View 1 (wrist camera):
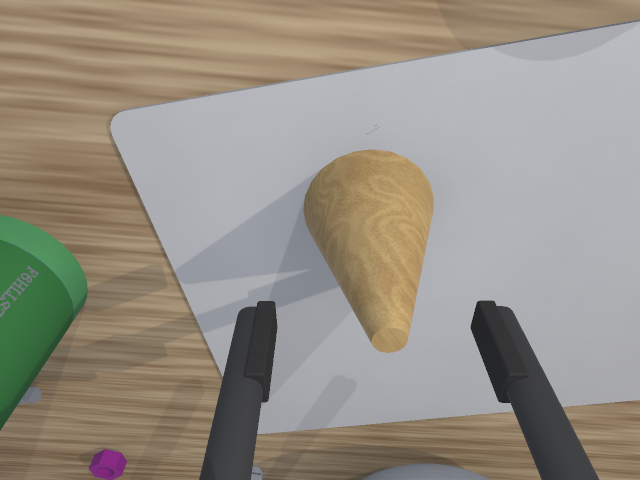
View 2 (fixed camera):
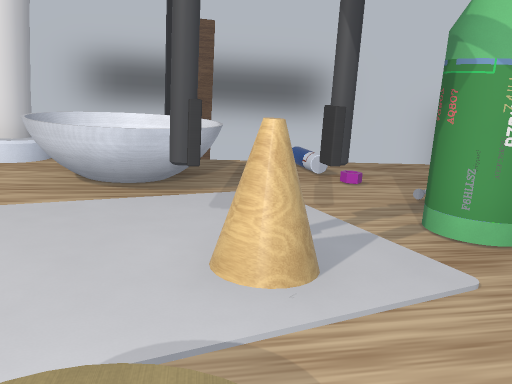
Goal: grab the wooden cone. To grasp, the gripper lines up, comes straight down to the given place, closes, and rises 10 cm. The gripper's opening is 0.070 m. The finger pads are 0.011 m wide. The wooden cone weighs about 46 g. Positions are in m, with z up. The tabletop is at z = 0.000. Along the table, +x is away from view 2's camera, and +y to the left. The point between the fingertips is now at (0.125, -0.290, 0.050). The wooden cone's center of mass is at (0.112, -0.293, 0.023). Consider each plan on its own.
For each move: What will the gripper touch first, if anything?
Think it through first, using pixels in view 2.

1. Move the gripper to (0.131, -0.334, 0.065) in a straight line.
Path of the gripper's tip: (263, 164) to (350, 139)
Height above the table: 0.050 m to 0.065 m
After 0.027 m, a finger hits the wooden cone at (252, 149).
Answer: The wooden cone

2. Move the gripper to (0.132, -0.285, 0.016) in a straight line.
Path of the gripper's tip: (263, 164) to (251, 222)
Height above the table: 0.050 m to 0.016 m
Nothing is in the way.
Answer: Nothing

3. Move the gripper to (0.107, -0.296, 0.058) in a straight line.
Path of the gripper's tip: (263, 164) to (278, 155)
Height above the table: 0.050 m to 0.058 m
Nothing is in the way.
Answer: Nothing

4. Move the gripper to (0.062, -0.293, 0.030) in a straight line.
Path of the gripper's tip: (263, 164) to (271, 241)
Height above the table: 0.050 m to 0.030 m
Nothing is in the way.
Answer: Nothing
